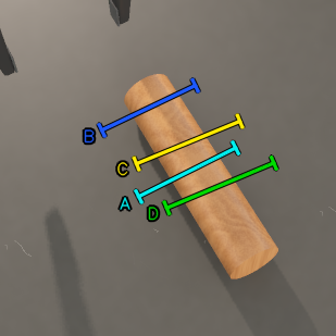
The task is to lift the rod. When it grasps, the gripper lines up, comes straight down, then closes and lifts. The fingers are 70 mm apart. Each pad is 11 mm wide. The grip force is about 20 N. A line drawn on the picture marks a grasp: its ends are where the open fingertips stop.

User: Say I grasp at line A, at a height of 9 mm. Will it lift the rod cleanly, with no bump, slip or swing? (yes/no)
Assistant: yes
